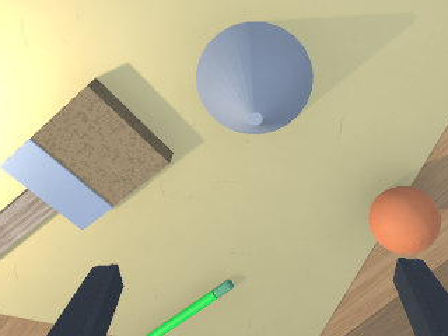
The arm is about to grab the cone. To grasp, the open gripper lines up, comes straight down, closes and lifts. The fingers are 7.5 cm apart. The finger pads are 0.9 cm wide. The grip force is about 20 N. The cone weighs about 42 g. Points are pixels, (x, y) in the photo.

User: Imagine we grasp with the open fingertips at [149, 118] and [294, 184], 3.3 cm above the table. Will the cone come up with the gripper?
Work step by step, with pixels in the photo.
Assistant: Way in: clear.
Between the pads: nothing. They close 1.2 cm to the side of it.
Answer: No.
